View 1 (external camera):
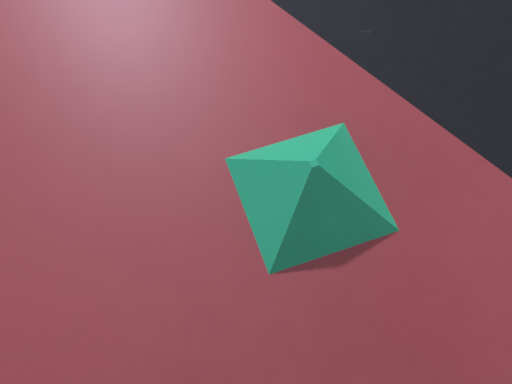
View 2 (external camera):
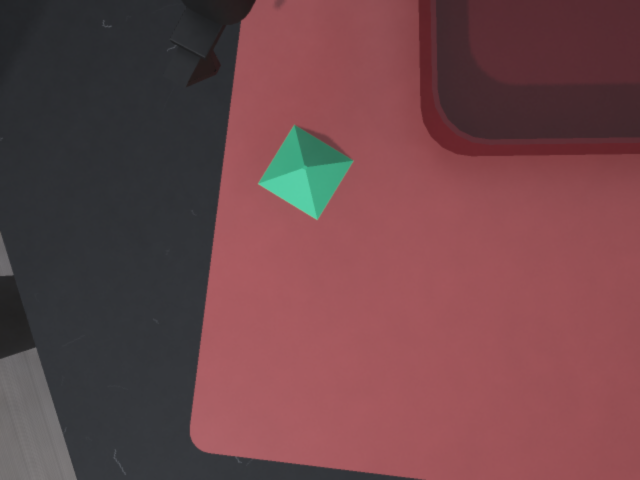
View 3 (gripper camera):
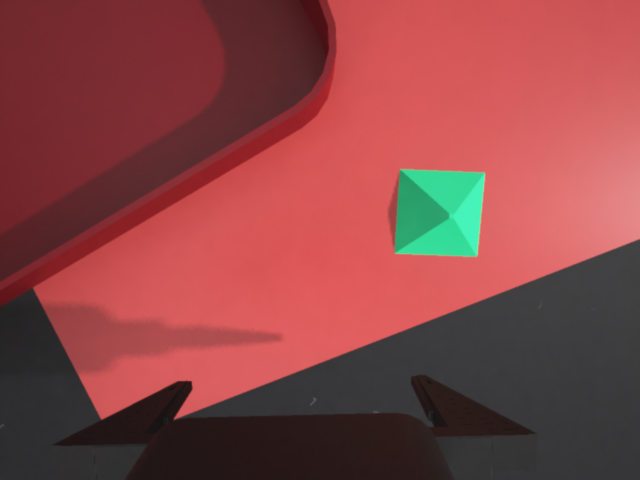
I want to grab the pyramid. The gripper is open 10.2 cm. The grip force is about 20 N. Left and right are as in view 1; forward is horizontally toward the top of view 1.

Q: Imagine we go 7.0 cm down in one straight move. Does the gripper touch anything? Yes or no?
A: Yes
